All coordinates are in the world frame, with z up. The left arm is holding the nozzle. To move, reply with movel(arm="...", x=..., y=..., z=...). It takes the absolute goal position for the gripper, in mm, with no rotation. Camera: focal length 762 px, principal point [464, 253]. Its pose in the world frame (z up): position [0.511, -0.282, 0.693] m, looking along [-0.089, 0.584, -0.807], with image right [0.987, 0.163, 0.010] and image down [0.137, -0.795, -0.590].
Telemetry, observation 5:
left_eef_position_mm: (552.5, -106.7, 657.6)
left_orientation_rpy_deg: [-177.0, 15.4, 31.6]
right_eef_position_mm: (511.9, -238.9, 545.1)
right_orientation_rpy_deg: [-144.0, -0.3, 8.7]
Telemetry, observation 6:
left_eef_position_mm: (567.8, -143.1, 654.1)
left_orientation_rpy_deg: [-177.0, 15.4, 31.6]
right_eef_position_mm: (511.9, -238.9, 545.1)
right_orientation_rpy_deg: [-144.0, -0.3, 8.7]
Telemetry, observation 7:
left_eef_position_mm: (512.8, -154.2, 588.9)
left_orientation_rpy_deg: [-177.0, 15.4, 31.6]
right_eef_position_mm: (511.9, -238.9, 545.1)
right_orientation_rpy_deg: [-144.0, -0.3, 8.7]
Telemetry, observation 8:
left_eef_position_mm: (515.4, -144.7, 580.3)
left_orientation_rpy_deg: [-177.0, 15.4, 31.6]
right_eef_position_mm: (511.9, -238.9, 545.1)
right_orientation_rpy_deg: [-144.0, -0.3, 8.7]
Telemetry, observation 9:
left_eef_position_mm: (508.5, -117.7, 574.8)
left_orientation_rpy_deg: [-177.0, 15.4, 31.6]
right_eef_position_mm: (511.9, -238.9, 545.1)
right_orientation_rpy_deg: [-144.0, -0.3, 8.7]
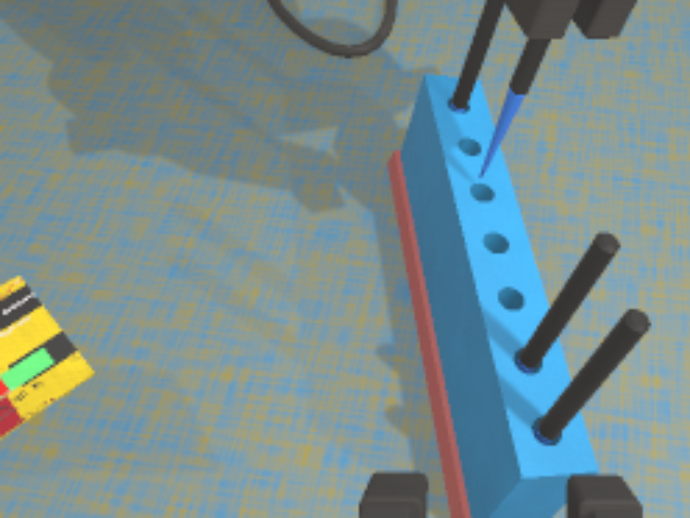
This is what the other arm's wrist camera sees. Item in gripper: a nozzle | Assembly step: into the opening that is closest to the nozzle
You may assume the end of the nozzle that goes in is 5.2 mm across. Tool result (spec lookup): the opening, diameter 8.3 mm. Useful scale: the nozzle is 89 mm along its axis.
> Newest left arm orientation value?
[-177.0, 15.4, 31.6]
